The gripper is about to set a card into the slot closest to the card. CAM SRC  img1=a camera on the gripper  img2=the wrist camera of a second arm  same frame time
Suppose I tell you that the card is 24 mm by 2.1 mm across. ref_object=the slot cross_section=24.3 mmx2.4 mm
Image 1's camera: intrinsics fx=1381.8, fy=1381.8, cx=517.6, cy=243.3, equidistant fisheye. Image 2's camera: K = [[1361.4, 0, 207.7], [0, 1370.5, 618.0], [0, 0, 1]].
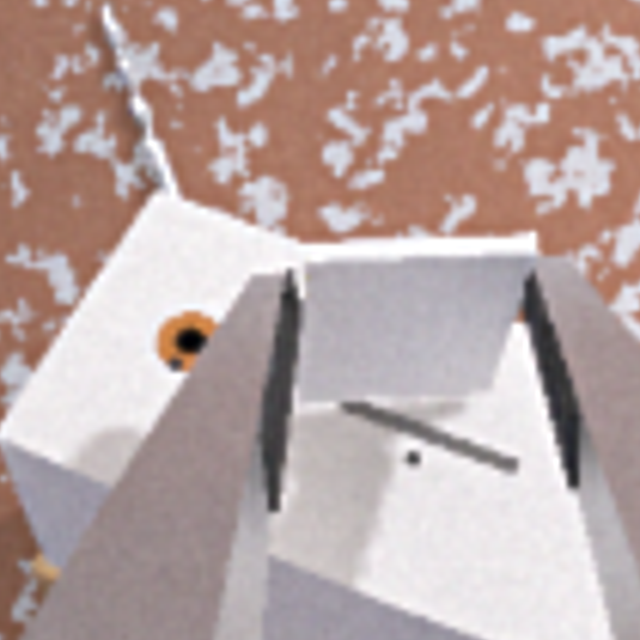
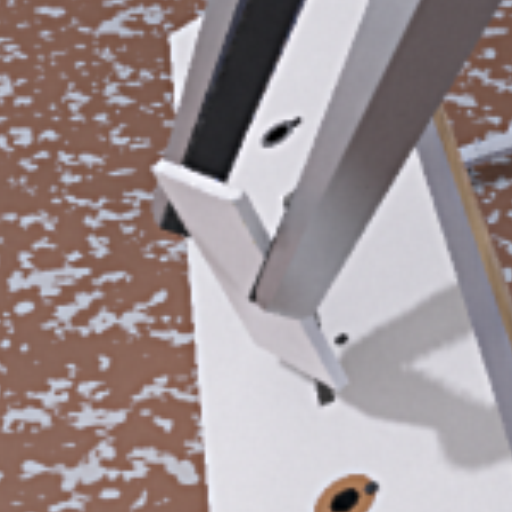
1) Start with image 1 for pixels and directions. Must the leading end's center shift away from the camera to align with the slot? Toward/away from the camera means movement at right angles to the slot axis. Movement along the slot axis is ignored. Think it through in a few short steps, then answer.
Image 1: leading end at (391, 392), slot at (425, 433)
Image 2: leading end at (300, 363), slot at (317, 352)
Let g be the gap along the axis, d the offset away from image 1's camera, and s the offset to the right in image 1
s ≈ -4.7 mm
In image 1 it looks 4.4 mm out along the axis: 0.5 g + 0.86 d + 0.02 s = 4.4
In image 2 it looks 0.1 mm out along the axis: 0.82 g - 0.03 d + 0.57 s = 0.1
Solving: g = 3.5 mm, d = 3.2 mm
Final answer: no
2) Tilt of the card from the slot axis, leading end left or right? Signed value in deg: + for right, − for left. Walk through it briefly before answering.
Leading end at (391, 392)
30 mm back along its center line: (420, 257)
If it were straight, that would be at (404, 240)
The difference has a component of 17.9 px right
At about 9.65 px/mm, that's 17.9 / 9.65 = 1.9 mm
Its rear end leans asin(1.9 / 30) = 4° that way, so its leading end points left
Final answer: -4
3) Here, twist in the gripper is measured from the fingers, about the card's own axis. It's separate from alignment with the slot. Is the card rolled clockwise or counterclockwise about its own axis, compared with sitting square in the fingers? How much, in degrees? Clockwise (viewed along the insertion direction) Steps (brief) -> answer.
Across its leading end, its midline runs from (293, 397) to (487, 386)
Square in the fingers, that would run from (292, 391) to (488, 392)
So it's rolled about 4° counterclockwise
Final answer: counterclockwise, 4°
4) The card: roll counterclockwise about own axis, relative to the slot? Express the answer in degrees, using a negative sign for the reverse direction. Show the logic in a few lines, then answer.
Across its leading end, its midline runs from (293, 397) to (487, 386)
Matched to the slot, that would run from (302, 353) to (482, 430)
So it's rolled about 30° counterclockwise
Final answer: 30
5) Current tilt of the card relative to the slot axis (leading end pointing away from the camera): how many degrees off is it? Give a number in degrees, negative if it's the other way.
4
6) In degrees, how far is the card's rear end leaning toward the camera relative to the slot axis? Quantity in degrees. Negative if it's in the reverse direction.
4
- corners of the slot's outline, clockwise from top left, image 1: (338, 390), (521, 460), (515, 476), (330, 406)
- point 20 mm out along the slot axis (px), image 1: (437, 343)
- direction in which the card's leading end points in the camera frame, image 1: [-0.18, 0.55, 0.81]
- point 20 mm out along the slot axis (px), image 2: (252, 253)
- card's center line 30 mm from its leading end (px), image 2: (202, 191)
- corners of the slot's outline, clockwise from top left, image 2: (301, 308), (315, 301), (334, 400), (319, 408)
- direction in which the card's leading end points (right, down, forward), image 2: [0.47, 0.63, 0.62]
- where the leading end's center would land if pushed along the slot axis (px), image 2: (311, 379)
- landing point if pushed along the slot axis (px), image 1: (390, 407)
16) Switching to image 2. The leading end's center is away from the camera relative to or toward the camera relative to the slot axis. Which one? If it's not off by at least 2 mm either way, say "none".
toward
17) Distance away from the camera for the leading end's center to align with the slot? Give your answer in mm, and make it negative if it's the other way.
4.8
